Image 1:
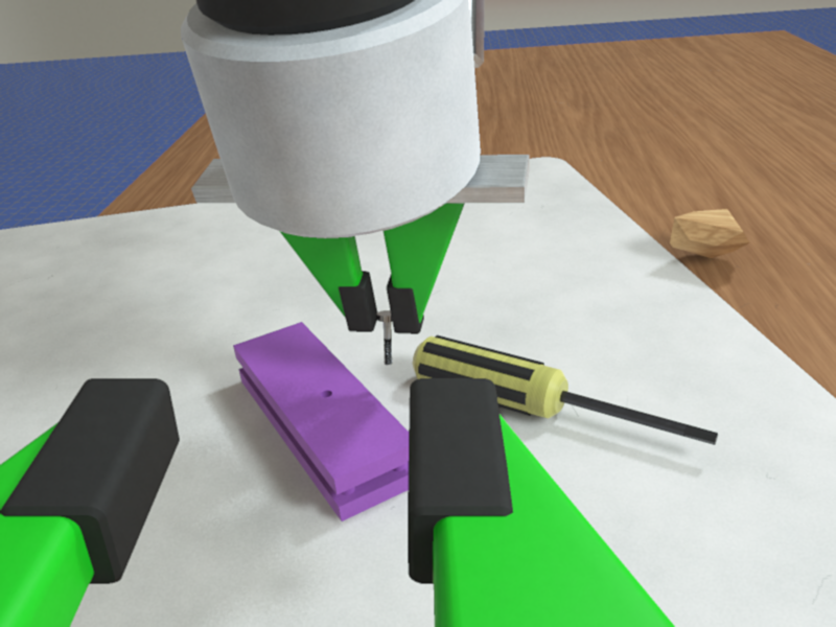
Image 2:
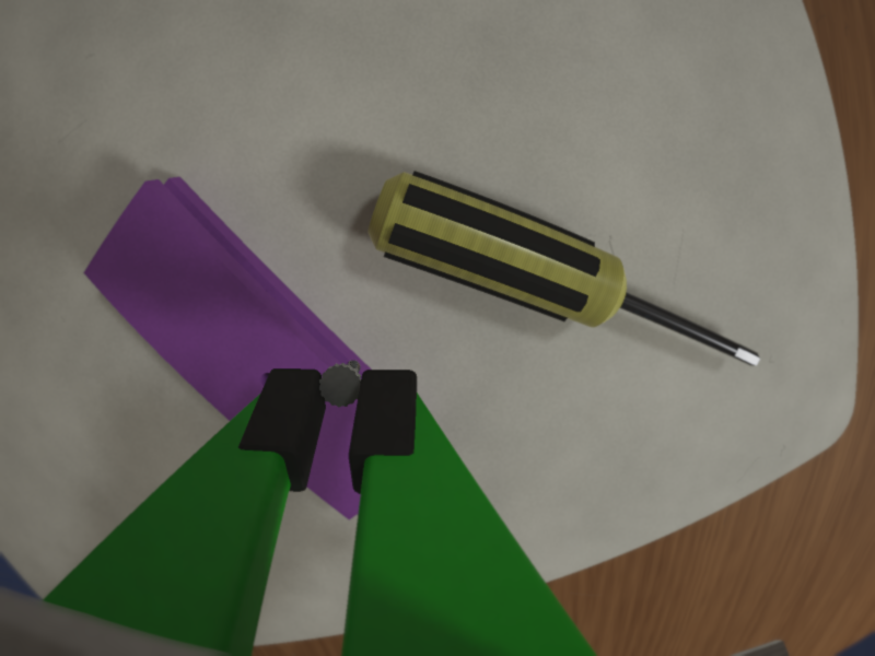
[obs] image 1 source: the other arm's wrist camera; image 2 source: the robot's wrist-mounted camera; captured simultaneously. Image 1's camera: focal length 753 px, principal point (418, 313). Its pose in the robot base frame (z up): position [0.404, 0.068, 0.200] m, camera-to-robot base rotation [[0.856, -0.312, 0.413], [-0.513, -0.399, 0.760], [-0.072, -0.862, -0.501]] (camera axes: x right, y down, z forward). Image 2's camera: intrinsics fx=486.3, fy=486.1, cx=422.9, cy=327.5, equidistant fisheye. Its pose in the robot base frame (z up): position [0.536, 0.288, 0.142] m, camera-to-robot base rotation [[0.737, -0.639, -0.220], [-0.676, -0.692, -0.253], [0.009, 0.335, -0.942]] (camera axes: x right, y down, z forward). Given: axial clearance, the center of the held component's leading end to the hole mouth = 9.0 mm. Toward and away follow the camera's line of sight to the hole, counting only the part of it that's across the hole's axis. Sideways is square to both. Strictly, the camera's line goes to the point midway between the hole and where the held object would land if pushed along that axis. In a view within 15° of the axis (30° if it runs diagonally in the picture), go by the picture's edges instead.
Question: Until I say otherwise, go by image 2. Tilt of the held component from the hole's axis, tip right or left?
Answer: Right

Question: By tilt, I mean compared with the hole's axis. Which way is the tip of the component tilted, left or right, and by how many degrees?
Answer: Right, 6 degrees

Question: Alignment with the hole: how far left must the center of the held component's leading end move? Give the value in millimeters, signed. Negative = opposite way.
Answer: 15.2

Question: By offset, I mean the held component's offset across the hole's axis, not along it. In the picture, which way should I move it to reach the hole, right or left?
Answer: left

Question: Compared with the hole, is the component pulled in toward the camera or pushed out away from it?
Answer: Pulled in

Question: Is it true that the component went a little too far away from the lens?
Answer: No

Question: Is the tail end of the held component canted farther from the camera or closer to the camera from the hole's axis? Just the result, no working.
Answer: Closer
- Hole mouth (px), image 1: (326, 393)
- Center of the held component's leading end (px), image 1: (388, 363)
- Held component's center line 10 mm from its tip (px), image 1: (387, 336)
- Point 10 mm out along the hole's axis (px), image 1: (322, 370)
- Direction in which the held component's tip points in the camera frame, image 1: [0.01, 0.96, 0.29]
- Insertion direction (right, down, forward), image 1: [0.07, 0.86, 0.50]
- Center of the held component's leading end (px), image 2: (353, 366)
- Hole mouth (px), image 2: (269, 380)
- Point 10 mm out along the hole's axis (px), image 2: (256, 400)
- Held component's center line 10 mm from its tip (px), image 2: (346, 376)
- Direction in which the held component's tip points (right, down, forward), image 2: [-0.02, -0.10, 1.00]
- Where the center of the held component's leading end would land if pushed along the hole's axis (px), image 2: (358, 350)
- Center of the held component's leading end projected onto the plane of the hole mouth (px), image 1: (390, 384)
